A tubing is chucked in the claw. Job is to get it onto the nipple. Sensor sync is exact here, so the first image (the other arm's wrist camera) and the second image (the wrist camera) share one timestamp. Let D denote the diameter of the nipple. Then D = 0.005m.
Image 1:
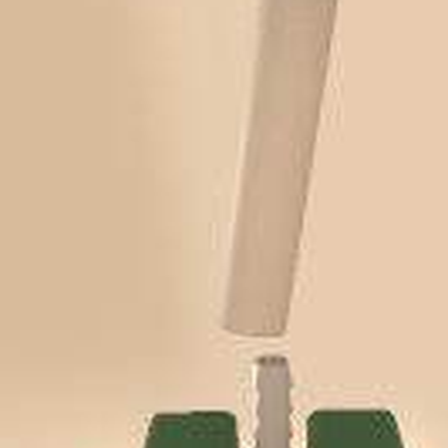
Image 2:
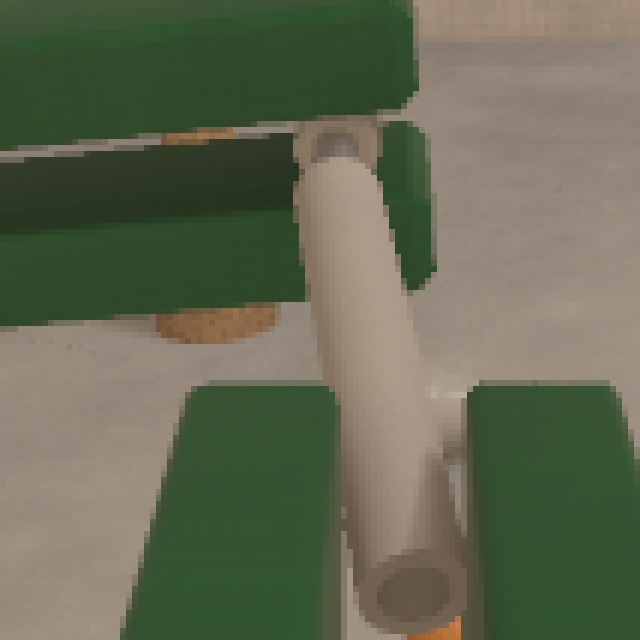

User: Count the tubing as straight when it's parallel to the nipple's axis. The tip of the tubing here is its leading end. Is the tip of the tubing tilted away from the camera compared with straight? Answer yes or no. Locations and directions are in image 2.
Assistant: no

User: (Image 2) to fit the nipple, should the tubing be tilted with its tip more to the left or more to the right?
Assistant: right

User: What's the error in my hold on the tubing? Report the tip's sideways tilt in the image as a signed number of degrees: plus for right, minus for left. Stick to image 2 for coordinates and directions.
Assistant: -8.3°

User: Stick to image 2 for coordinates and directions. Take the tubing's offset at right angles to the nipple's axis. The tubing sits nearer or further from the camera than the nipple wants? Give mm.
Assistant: Nearer, 3 mm.
